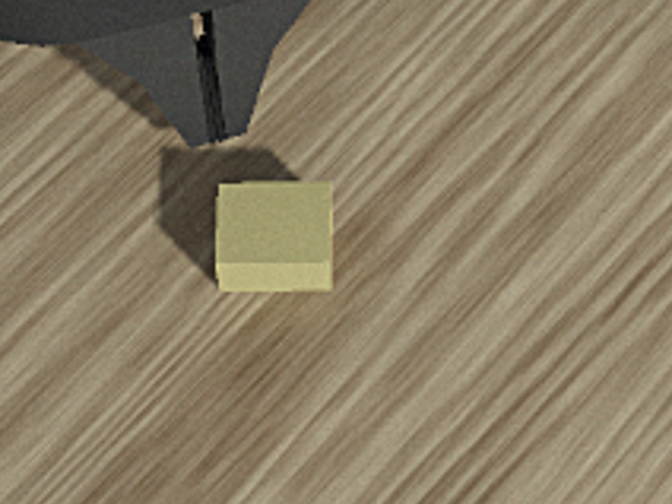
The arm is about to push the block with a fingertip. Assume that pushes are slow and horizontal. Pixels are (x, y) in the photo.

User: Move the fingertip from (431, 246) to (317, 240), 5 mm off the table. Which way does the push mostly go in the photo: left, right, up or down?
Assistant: left

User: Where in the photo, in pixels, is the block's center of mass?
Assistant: (275, 237)

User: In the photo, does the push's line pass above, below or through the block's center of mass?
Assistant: Through it

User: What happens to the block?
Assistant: It slides along with almost no turn.
